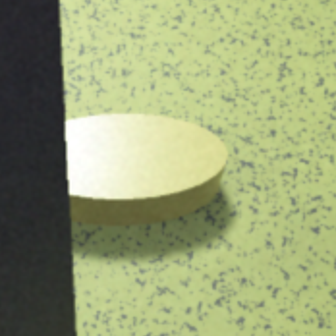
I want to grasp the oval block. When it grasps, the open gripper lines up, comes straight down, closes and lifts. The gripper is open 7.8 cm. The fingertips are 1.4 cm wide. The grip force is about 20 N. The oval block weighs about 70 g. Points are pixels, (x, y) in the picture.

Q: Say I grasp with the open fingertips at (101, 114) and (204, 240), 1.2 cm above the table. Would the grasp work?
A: Yes
